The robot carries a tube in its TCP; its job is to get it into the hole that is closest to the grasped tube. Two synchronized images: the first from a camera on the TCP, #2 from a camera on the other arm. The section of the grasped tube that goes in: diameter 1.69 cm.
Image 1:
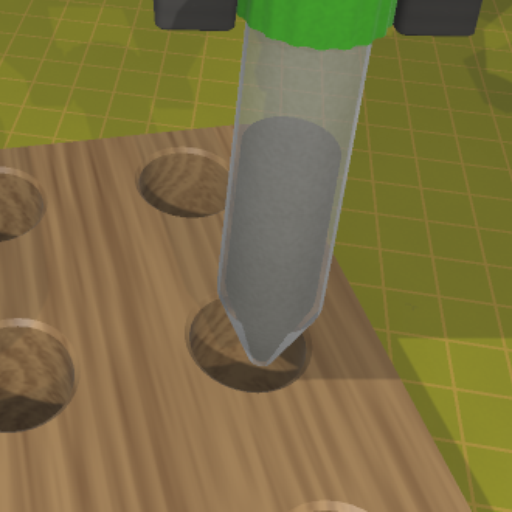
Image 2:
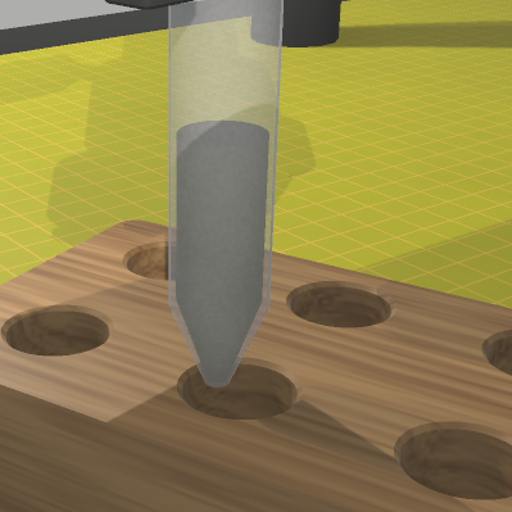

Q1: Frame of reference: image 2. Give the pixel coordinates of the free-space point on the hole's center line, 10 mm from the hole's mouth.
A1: [241, 335]

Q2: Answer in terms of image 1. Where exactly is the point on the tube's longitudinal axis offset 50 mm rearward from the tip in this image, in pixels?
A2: [295, 114]

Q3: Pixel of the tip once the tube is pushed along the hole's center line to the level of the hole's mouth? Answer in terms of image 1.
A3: [260, 356]

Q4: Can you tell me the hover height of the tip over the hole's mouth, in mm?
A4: 0 mm

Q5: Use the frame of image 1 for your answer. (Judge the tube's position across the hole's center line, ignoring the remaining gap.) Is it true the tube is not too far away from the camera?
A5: Yes

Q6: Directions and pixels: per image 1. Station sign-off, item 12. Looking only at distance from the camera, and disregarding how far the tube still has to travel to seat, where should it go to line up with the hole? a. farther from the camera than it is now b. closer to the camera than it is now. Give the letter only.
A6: a

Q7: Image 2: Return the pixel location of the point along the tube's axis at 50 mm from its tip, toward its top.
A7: [223, 95]

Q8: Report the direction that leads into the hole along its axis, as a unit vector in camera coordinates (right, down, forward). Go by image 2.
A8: [0.01, 0.89, 0.46]

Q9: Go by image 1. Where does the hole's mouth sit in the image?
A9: [248, 337]

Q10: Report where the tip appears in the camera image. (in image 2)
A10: [217, 381]

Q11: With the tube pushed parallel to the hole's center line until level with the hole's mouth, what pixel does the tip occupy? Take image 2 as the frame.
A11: [217, 382]

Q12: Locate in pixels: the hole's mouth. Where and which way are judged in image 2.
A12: [239, 386]

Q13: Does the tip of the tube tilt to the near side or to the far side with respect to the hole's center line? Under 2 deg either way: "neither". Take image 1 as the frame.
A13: neither

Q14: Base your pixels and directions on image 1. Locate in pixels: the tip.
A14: [260, 355]

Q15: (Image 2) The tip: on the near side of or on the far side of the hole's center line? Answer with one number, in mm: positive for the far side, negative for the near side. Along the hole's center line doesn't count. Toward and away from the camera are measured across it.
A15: +1

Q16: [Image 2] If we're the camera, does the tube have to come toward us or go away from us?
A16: toward us

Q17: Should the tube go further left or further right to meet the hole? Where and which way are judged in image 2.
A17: right

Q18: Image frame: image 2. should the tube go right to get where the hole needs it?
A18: yes
